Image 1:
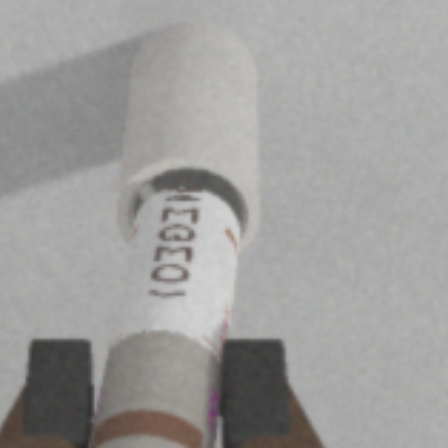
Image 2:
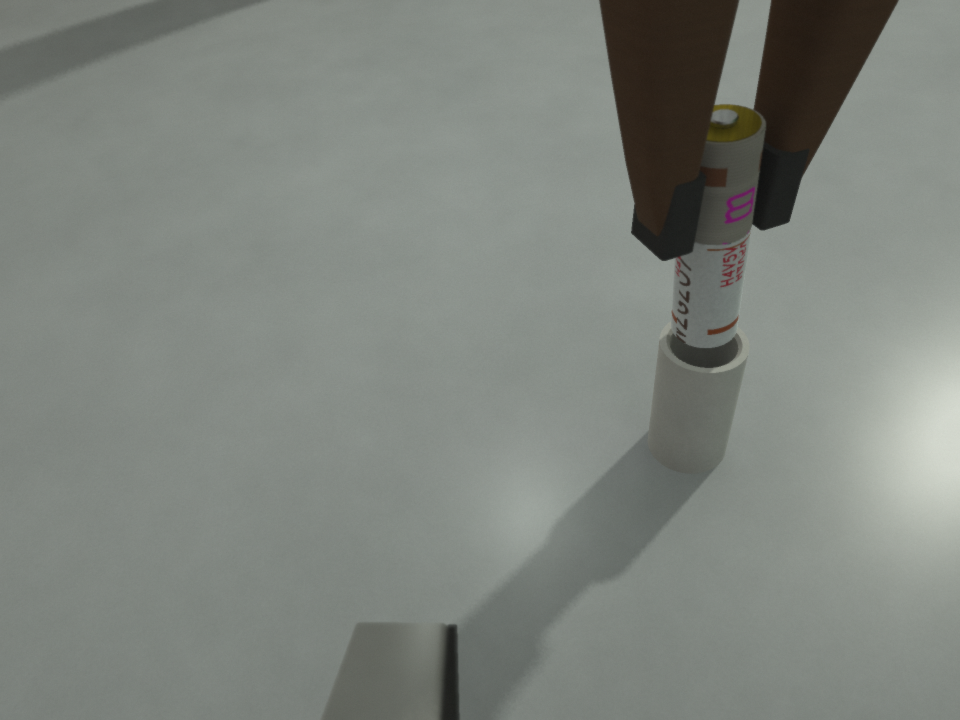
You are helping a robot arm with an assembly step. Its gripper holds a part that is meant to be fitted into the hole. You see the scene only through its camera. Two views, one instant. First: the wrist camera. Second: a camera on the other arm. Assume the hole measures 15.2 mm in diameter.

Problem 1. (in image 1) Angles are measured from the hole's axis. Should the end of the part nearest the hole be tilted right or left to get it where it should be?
left
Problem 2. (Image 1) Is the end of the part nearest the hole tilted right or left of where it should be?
right
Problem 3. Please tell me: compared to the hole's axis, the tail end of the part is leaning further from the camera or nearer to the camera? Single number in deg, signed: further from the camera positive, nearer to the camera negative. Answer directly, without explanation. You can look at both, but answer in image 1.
0
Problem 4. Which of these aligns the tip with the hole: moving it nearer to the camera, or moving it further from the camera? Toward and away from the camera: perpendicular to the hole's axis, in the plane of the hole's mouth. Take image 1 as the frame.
further
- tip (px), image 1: (187,228)
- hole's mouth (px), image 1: (187,216)
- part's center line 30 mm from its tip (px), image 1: (162,384)
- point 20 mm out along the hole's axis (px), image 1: (183,313)
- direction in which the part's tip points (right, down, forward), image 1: [0.11, -0.69, 0.72]
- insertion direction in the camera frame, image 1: [0.04, -0.69, 0.73]
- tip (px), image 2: (703,326)
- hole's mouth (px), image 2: (704,342)
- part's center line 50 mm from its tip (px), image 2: (723,122)
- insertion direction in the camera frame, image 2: [0.08, 0.72, 0.69]
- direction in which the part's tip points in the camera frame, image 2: [0.14, 0.69, 0.71]
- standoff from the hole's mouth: 3.9 mm
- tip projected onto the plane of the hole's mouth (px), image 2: (701,339)
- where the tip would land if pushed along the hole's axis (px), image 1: (187,211)
